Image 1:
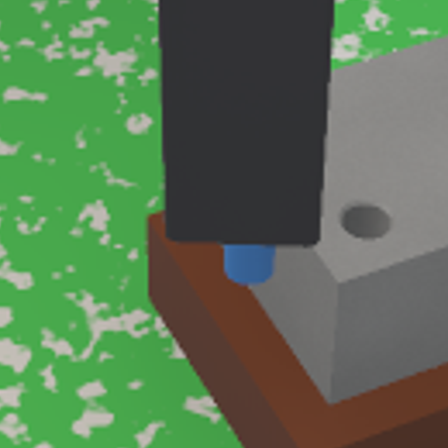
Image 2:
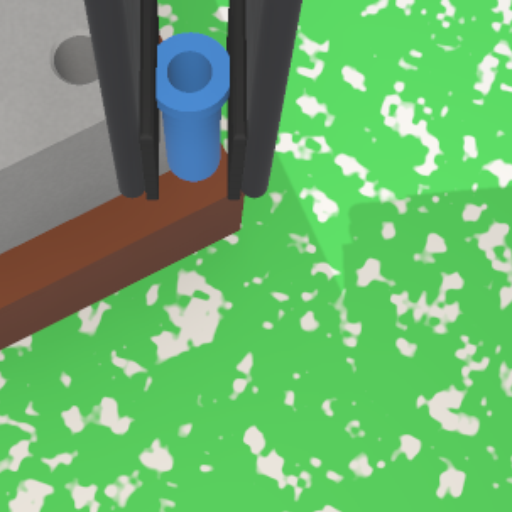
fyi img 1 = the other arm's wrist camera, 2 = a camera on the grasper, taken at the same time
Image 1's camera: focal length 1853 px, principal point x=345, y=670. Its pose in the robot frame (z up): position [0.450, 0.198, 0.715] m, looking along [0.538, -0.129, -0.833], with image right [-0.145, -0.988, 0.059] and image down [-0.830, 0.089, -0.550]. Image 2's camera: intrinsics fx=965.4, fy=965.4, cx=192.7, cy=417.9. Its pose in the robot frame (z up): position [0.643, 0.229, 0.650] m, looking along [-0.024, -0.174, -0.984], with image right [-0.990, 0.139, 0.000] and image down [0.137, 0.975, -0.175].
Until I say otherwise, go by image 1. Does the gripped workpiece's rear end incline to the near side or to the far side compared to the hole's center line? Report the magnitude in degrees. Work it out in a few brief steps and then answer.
If it were straight, the gripped workpiece would be seen about 46° from end-on
It's seen about 47° from end-on
Its rear end leans 47 - 46 = 1° to the far side, so its tip points to the near side
Final answer: Far side, 1 deg
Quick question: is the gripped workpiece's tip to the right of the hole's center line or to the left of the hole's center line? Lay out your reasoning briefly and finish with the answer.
Tip at x=249, y=267, hole at x=367, y=219
Gap along the axis ≈ 4.8 mm
Pushed straight in, it lands at x=248, y=292
Its miss has a component of 113.9 px left
Scale that way ≈ 7.02 px/mm
Offset = 113.9 / 7.02 = 16.2 mm
Final answer: Left
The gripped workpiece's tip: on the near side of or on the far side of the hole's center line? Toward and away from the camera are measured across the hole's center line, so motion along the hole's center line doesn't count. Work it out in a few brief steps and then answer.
Image 1: tip at x=249, y=267, hole at x=367, y=219
Image 2: tip at x=193, y=156, hole at x=79, y=57
Let g be the gap along the axis, d the offset away from image 1's camera, and s the offset to the right in image 1
s ≈ -16.2 mm
In image 1 it looks -7.9 mm out along the axis: 0.73 g + 0.68 d + 0.03 s = -7.9
In image 2 it looks 11.8 mm across the axis (right is positive): -0.97 d + 0.25 s = 11.8
Solving: g = 5.1 mm, d = -16.3 mm
Final answer: Near side
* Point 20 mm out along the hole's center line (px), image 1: x=377, y=108
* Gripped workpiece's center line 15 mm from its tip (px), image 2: x=190, y=98
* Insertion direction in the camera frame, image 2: [0.00, 0.18, 0.98]
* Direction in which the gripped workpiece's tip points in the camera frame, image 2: [0.02, 0.18, 0.98]
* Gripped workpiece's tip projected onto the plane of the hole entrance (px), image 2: x=193, y=172
